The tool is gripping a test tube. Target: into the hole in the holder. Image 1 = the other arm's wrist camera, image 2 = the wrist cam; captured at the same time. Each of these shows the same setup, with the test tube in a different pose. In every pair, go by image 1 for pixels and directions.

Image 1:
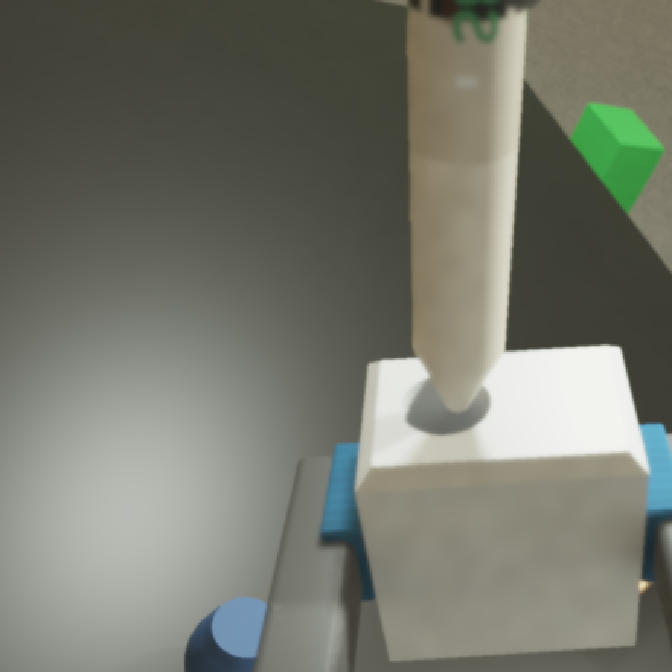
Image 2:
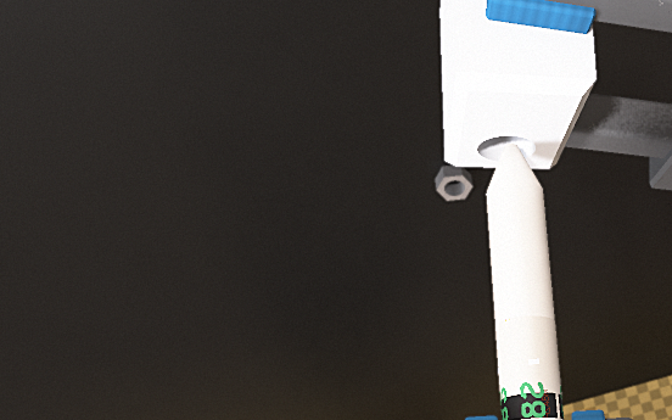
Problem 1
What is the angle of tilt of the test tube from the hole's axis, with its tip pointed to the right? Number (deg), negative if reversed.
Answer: -5

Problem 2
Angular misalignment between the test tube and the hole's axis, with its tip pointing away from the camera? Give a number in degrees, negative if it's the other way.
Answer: 1

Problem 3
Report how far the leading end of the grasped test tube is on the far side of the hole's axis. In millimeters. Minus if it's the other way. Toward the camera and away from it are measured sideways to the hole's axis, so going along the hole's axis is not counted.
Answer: -0.8
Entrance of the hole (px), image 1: (445, 403)

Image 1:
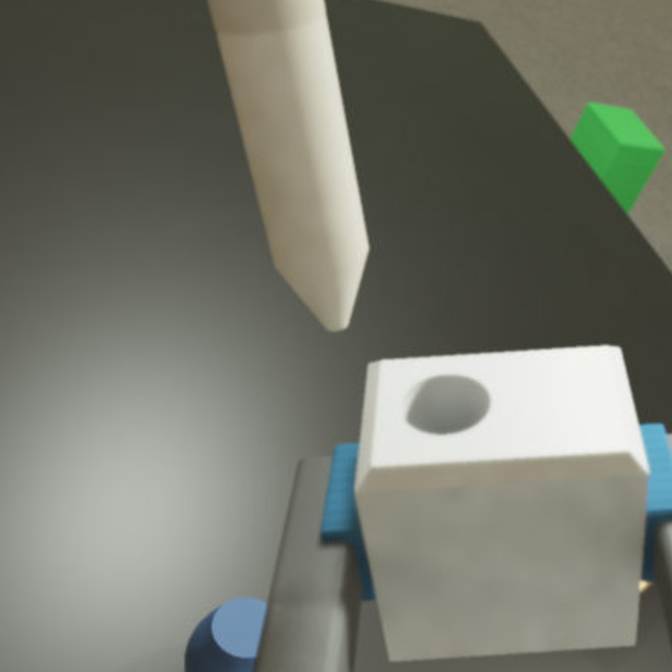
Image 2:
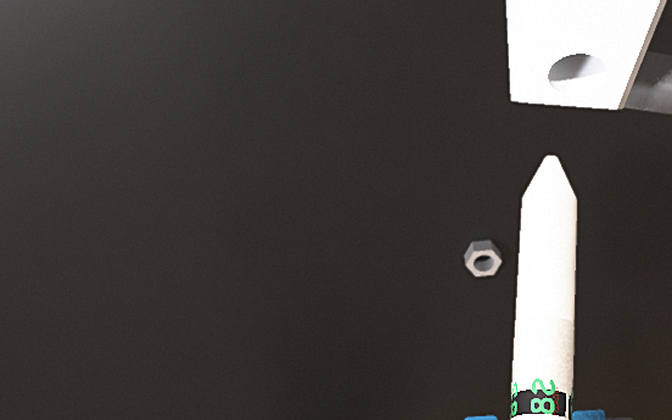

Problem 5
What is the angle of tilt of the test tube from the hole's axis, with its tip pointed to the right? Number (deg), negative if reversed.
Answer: 1

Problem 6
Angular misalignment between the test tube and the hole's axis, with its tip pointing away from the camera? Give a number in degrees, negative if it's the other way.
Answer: -5

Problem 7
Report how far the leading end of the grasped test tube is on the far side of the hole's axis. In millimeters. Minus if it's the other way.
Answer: 5.5
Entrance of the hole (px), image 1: (445, 403)
